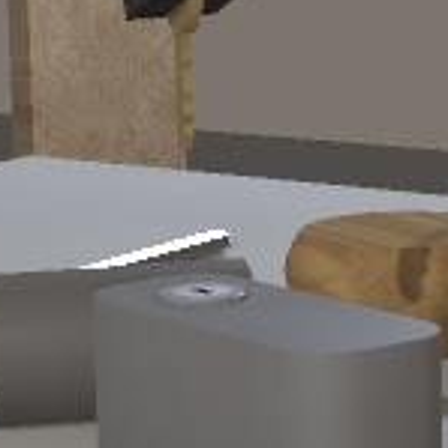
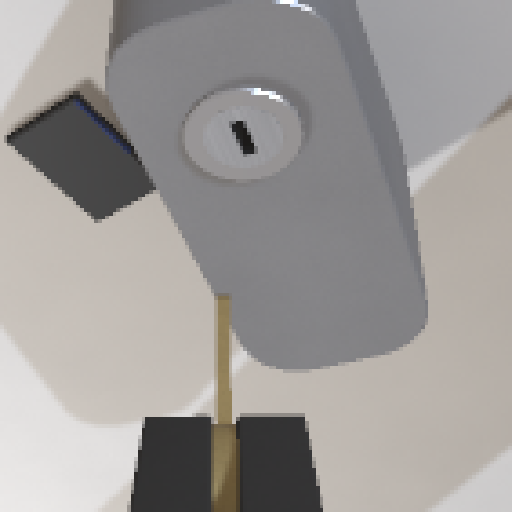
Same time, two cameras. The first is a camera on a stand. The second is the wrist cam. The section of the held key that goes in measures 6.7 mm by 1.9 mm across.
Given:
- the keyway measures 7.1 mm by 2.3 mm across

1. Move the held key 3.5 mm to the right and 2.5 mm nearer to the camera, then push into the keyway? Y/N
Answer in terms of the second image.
No. Turn the held key 19 degrees anticlockwise, as seen from its tail end. Then make that move, and guide it straight in.
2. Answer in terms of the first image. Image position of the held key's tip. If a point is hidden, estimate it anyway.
(186,148)
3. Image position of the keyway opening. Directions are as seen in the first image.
(202,291)
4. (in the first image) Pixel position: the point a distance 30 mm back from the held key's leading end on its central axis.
(182,6)
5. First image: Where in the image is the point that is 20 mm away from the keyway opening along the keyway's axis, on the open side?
(199,199)
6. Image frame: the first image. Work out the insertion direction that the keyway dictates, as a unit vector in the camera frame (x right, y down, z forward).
[0.06, 0.96, 0.26]
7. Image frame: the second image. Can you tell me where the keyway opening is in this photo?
(243,137)
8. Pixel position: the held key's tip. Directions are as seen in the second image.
(222,298)
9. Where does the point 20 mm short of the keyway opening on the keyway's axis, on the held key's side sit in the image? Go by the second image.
(246,226)
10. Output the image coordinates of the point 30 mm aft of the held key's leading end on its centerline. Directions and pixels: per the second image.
(225,477)
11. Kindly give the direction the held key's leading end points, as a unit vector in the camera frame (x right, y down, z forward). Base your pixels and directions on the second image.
[-0.01, -0.83, 0.56]
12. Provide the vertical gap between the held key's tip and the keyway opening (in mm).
31.8 mm
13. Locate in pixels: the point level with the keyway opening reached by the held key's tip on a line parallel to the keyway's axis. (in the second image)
(221,150)
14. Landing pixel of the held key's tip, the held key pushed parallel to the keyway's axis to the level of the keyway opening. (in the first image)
(189,294)
